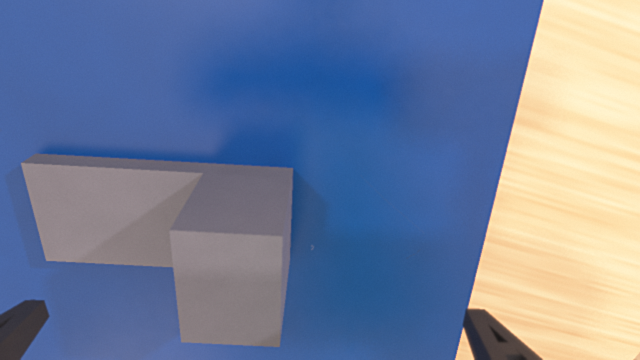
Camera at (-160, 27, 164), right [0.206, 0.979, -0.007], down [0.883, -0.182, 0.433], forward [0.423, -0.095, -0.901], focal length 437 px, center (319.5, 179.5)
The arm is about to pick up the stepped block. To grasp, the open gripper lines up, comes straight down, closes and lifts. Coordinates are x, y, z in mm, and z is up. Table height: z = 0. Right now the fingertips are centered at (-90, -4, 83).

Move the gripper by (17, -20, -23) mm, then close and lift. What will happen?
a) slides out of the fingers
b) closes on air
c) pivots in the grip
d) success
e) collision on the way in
b

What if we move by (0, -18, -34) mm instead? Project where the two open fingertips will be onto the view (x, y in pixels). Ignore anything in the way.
(56, 241) and (375, 248)

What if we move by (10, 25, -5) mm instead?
(165, 309) and (559, 317)

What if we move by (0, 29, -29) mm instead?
(193, 224) and (534, 231)

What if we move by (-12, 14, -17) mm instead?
(110, 219) and (496, 227)

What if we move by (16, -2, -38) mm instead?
(128, 268) and (428, 274)
